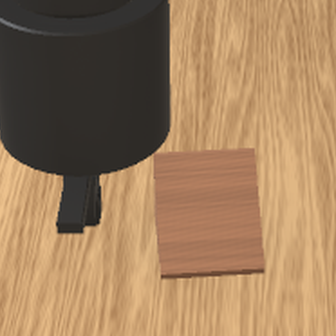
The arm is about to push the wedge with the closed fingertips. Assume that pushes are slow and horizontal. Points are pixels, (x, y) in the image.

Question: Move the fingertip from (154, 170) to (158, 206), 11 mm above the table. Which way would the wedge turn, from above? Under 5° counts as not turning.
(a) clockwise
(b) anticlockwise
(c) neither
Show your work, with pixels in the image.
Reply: In the image, it goes mostly down.
The center of mass is at (206, 213).
The push's line passes left of the center of mass.
Pushing down, left of the center of mass, turns it counterclockwise.
Answer: b
